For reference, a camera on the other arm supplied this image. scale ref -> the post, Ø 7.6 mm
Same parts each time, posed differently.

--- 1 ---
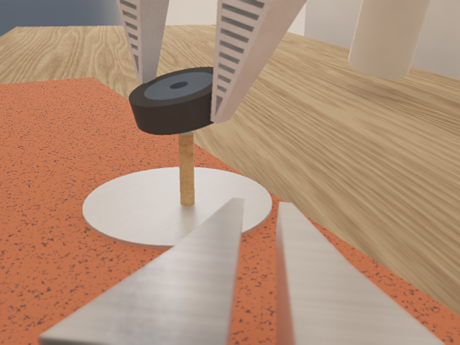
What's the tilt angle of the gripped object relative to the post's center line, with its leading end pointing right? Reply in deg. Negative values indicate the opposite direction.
13
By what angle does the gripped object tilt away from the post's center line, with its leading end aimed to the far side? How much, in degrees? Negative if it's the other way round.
7
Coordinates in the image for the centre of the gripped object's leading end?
(186, 113)
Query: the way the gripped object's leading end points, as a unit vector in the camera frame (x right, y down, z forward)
[0.20, 0.86, 0.48]

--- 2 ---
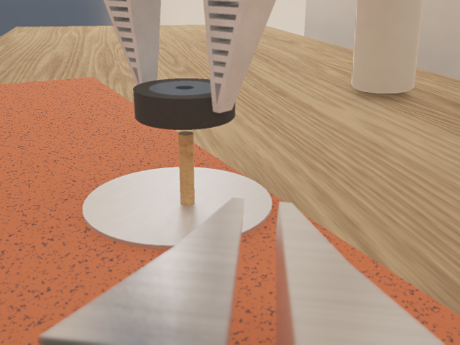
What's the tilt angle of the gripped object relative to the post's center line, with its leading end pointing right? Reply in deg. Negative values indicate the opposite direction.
0
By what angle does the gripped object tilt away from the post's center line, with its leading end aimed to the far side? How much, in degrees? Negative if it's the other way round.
0
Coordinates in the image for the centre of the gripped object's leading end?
(185, 116)
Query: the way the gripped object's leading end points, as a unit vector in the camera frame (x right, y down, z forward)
[-0.01, 0.93, 0.36]

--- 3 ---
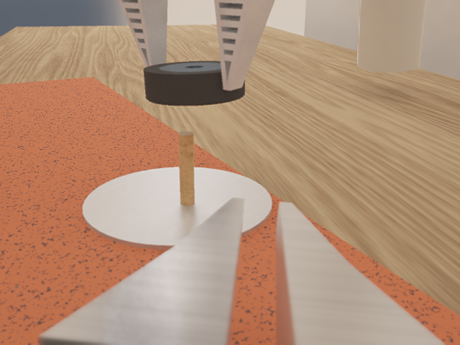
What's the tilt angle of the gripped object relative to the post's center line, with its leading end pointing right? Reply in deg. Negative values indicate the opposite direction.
2
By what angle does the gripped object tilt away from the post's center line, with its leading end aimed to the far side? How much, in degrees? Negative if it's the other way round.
-2
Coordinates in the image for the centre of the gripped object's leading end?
(195, 96)
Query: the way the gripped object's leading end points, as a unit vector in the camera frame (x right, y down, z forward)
[0.03, 0.94, 0.33]

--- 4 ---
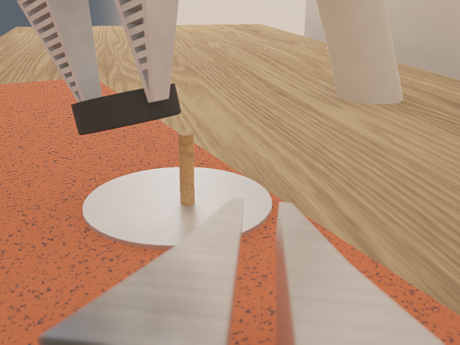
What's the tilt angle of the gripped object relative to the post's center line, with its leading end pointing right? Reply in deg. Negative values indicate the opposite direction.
10
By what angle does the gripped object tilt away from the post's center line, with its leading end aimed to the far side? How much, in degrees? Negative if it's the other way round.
-14
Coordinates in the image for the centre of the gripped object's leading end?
(131, 124)
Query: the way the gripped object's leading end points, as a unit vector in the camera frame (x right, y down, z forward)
[0.21, 0.97, 0.15]

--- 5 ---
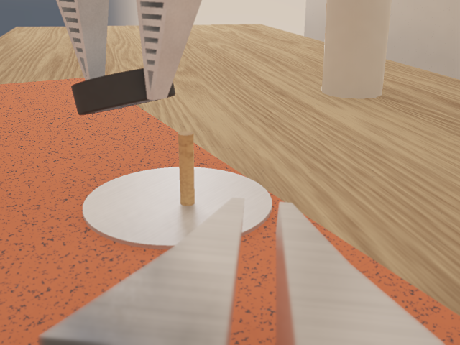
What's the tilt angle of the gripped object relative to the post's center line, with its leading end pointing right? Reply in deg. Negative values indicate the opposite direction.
11
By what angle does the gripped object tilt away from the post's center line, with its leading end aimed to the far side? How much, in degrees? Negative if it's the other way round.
-14
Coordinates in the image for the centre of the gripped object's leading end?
(128, 105)
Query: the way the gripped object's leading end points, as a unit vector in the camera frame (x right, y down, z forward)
[0.21, 0.97, 0.14]

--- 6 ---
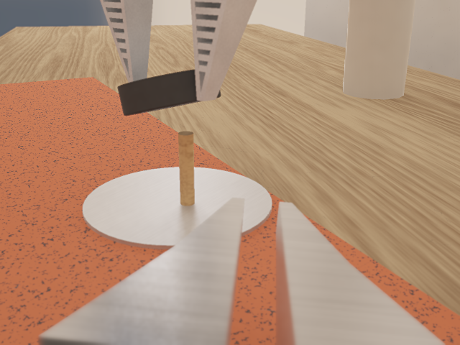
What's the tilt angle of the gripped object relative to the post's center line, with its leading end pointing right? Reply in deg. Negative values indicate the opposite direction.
10
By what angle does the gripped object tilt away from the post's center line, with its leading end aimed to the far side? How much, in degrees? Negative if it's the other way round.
-14
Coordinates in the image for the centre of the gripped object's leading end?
(173, 106)
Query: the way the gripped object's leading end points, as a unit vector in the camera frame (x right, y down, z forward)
[0.19, 0.97, 0.14]
